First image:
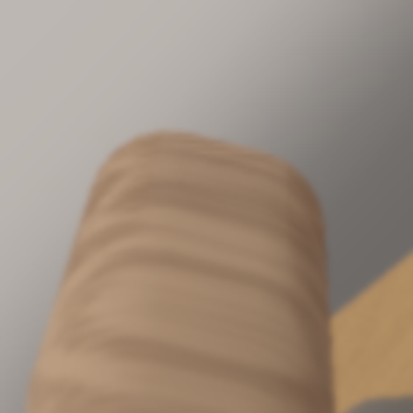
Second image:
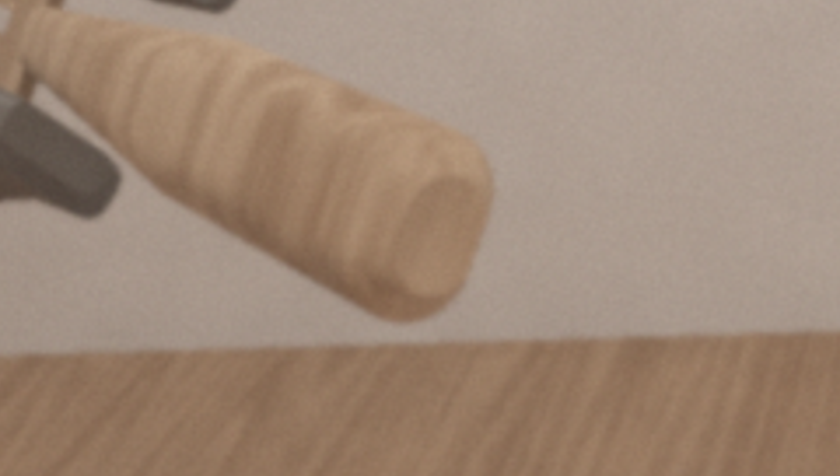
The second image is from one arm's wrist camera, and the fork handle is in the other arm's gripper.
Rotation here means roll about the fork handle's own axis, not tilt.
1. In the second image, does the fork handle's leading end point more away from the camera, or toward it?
Toward

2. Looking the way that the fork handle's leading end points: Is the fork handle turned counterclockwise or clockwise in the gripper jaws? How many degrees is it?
Clockwise, 15°
